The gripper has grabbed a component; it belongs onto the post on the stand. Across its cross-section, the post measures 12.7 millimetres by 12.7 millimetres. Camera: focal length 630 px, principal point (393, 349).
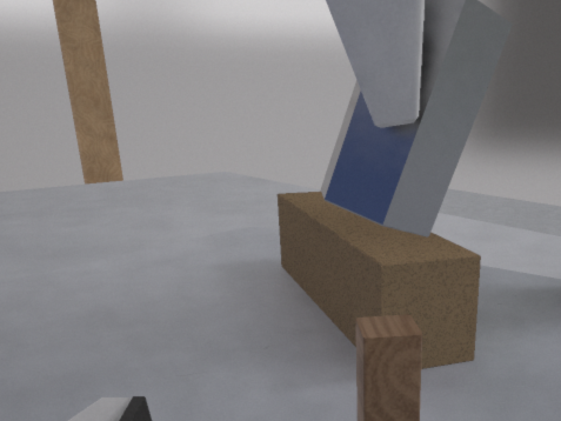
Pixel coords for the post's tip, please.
(388, 325)
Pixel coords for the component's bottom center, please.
(373, 213)
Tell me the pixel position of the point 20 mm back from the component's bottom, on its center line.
(405, 125)
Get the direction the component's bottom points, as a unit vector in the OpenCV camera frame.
[-0.35, 0.88, 0.30]
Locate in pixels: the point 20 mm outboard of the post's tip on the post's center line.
(388, 234)
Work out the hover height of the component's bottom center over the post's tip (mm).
21.5
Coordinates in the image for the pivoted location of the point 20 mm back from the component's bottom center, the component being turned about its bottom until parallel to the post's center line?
(372, 118)
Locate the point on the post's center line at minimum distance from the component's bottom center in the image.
(388, 227)
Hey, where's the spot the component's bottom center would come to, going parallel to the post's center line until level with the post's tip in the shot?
(373, 304)
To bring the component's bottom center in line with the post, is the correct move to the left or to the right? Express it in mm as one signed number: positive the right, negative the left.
3.3
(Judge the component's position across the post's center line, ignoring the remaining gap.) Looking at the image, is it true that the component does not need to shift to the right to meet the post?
No
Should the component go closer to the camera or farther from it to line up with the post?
Closer
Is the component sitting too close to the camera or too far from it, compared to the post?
Too far
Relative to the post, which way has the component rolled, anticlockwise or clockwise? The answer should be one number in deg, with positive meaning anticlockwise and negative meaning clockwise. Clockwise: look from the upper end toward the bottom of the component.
-2
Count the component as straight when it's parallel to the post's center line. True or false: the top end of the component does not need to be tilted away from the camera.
True
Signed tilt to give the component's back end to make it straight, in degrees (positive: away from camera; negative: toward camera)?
-3°
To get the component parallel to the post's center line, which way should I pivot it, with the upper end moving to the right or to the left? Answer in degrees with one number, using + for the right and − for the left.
-20
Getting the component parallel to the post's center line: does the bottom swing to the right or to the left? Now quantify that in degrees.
20 deg right
